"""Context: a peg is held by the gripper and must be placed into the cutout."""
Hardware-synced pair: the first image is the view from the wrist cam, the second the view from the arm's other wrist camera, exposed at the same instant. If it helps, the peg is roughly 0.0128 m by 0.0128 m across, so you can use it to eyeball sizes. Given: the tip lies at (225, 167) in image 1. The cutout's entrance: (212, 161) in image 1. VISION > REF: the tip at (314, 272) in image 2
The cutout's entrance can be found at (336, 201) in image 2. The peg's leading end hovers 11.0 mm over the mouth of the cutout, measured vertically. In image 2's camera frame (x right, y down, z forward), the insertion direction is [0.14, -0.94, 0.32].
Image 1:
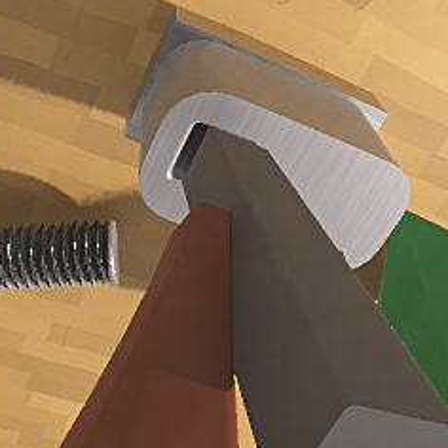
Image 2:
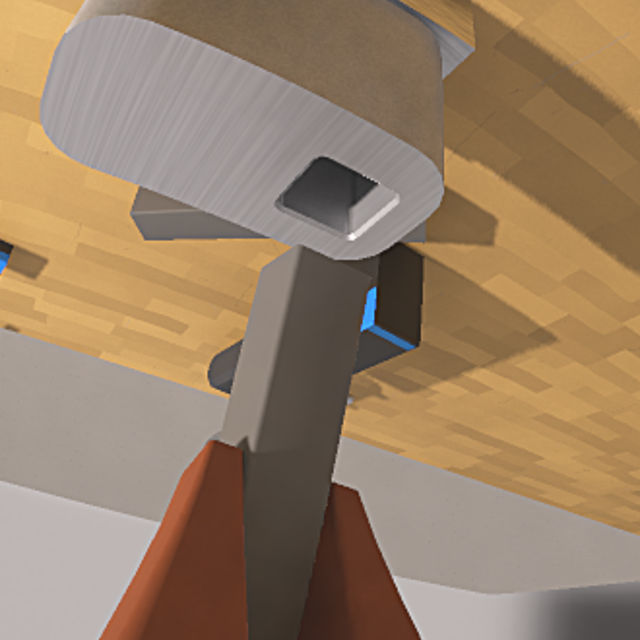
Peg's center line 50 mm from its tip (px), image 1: (293, 309)
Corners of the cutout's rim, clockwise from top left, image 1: (195, 121), (257, 145), (228, 198), (168, 177)
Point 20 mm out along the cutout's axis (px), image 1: (221, 214)
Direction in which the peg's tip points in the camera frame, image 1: [-0.22, -0.39, 0.89]
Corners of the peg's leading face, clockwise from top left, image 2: (259, 269), (298, 243), (373, 277), (328, 298)
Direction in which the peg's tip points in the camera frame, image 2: [0.21, -0.96, 0.16]
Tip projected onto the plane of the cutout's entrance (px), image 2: (322, 217)
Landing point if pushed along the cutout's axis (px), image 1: (220, 141)

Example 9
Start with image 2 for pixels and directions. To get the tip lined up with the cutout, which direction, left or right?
Right

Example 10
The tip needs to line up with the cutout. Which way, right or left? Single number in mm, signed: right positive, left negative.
+1.7

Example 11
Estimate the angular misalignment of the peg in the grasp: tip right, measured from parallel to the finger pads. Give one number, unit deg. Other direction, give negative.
-3.3

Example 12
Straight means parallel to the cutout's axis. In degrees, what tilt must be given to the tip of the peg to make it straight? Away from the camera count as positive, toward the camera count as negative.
+9.2°

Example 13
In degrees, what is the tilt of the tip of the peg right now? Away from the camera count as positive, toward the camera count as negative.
-9.2°

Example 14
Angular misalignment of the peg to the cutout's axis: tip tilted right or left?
Right

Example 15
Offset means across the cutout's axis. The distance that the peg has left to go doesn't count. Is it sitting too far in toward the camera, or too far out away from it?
Too far out away from it

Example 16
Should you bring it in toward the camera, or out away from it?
In toward the camera
